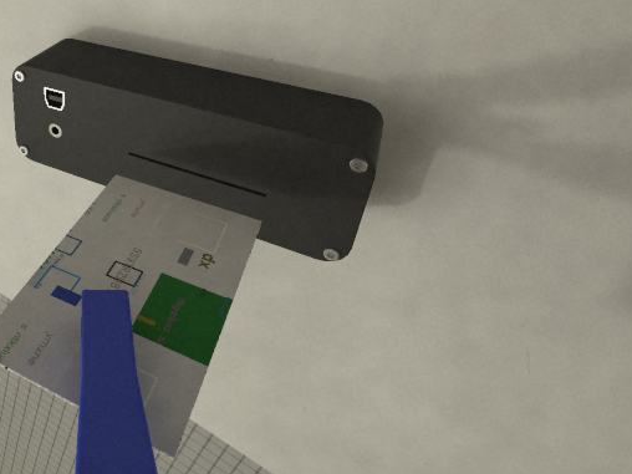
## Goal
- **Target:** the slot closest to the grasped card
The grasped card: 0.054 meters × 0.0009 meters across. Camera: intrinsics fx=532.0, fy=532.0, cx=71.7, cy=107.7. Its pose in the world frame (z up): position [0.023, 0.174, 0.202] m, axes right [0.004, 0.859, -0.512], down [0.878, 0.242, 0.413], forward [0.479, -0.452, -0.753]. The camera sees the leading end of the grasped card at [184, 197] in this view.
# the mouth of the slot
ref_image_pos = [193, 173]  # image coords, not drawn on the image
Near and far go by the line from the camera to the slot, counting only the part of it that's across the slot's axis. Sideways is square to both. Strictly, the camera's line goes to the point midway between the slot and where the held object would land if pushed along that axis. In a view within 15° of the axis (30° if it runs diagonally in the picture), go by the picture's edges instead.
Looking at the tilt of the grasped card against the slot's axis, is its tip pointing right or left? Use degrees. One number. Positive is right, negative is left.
-1

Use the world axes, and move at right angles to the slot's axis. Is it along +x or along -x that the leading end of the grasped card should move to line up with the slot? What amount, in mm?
0 mm

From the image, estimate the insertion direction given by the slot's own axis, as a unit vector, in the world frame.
[0.00, 0.00, -1.00]

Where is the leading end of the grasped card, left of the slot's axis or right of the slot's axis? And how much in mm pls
right, 2 mm

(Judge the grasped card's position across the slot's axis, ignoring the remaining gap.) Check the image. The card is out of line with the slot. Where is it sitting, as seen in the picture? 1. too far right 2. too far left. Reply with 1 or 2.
1

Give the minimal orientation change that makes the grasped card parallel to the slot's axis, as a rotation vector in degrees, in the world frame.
[1, 0, 0]

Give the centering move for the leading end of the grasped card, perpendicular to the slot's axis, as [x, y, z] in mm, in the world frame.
[-0.1, -2.4, 0.0]

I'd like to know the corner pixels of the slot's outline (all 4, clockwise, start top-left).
[130, 152], [263, 193], [263, 196], [130, 155]

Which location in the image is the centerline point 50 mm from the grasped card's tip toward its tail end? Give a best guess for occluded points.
[127, 293]

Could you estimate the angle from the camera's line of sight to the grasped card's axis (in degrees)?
40 degrees

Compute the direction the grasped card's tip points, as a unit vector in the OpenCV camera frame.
[0.49, -0.42, 0.76]

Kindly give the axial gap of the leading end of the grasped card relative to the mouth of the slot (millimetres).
15 mm

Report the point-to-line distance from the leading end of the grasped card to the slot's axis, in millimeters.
2 mm
